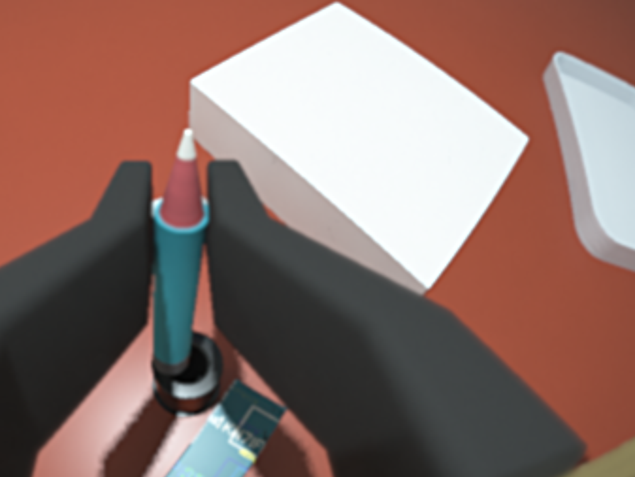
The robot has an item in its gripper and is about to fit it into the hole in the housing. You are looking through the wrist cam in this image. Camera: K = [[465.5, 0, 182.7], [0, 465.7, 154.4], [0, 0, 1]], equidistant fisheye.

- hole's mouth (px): (187, 363)
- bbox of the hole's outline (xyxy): [166, 343, 208, 383]
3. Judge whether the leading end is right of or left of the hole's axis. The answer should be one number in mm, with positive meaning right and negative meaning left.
-6
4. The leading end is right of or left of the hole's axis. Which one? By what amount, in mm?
6 mm left
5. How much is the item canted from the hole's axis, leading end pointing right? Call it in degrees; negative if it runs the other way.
-3
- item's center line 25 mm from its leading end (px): (173, 319)
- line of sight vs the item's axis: 27°
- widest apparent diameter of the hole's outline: 42 px
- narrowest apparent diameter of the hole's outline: 39 px
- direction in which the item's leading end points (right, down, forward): [-0.06, 0.79, 0.61]
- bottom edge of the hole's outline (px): (187, 383)
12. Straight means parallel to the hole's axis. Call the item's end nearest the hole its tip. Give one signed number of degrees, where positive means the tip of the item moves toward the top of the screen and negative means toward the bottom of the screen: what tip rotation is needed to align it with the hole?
14
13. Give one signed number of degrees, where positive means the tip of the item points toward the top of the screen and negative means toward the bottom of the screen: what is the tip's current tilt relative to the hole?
-14
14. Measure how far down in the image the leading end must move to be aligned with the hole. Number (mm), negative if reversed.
-1
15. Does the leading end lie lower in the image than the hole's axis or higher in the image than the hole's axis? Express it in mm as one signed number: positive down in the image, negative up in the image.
1
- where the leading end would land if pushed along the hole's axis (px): (170, 366)
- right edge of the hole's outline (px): (208, 363)
